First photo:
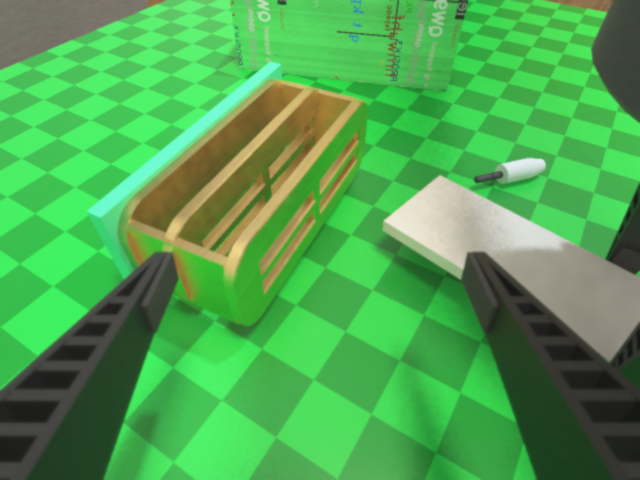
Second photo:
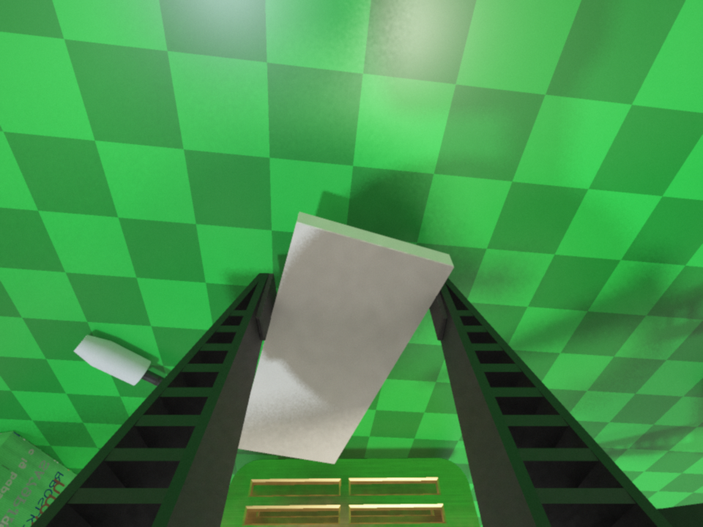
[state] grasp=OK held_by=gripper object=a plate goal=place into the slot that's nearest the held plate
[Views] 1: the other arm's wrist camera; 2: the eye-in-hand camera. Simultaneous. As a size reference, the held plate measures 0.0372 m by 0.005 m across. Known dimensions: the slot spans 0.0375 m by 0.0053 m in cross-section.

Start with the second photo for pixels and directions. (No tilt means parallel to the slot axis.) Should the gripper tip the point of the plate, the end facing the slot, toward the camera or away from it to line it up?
Toward the camera

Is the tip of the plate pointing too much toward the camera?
No

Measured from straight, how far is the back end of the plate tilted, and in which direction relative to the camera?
6°, toward the camera

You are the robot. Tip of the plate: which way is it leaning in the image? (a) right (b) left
b

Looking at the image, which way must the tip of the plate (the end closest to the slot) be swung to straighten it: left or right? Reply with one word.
right

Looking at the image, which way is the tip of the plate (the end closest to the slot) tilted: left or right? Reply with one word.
left
